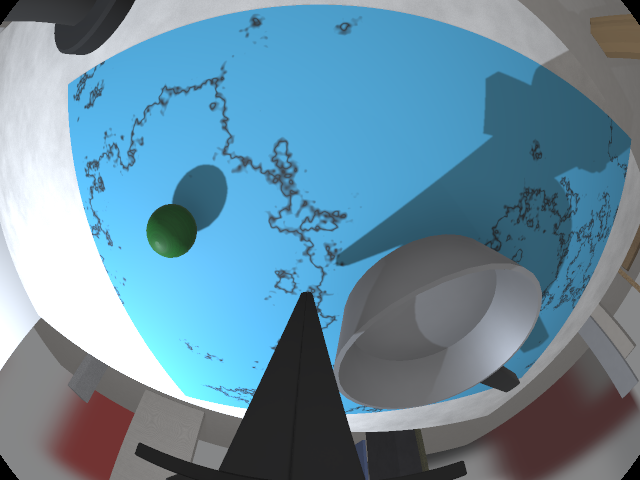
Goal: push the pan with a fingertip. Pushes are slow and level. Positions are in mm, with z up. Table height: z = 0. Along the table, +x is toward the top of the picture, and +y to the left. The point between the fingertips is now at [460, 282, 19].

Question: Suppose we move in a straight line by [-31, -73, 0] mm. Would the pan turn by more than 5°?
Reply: No
